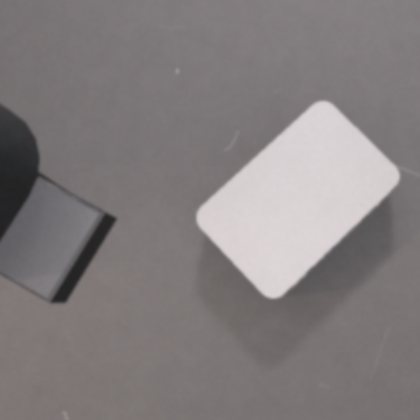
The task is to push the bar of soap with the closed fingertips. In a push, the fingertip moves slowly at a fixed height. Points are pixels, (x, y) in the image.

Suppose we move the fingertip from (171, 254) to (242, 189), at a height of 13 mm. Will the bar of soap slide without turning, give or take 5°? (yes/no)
no
